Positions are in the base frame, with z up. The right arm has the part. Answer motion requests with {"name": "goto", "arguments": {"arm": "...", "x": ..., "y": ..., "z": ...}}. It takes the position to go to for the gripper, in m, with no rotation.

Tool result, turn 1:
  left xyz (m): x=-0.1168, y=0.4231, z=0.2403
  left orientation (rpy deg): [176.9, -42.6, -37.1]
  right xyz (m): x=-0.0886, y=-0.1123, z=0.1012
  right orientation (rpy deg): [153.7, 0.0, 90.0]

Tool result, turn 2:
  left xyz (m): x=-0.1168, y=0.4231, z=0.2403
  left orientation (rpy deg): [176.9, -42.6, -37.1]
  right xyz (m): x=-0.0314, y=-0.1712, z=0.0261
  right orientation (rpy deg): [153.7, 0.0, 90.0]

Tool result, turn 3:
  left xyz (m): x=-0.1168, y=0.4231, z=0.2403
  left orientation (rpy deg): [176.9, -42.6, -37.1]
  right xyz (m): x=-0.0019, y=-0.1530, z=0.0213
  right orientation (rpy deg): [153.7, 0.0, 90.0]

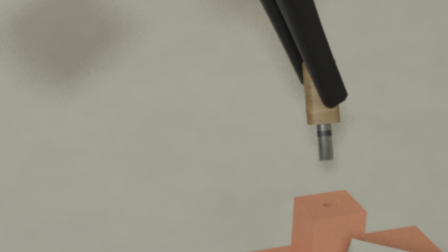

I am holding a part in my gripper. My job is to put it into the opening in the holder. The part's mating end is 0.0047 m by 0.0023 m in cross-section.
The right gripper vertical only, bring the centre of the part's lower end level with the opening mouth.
{"name": "goto", "arguments": {"arm": "right", "x": -0.0019, "y": -0.1530, "z": 0.0077}}
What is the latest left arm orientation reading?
[176.9, -42.6, -37.1]
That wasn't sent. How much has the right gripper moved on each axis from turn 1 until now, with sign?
x=0.0867, y=-0.0407, z=-0.0799
